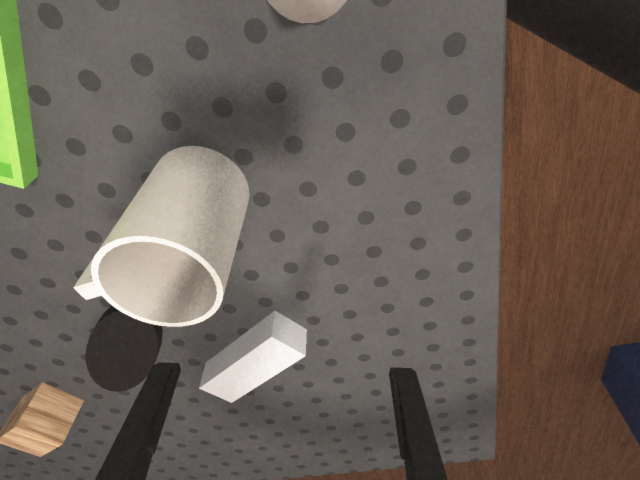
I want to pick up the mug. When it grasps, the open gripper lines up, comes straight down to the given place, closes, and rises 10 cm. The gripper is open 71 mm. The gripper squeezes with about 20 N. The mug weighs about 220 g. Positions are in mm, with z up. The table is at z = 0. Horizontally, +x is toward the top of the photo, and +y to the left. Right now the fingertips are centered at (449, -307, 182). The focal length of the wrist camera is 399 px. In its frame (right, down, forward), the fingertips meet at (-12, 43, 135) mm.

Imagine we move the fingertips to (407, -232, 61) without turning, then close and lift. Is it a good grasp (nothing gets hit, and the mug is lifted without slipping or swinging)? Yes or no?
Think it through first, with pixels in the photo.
Open fingertips: (130, 236) and (241, 239)
Their height above the table: 61 mm
Way in: a finger hits the mug at (100, 279).
Answer: No

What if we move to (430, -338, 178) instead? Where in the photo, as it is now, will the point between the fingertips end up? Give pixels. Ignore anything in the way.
(369, 388)

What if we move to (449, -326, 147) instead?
(338, 293)
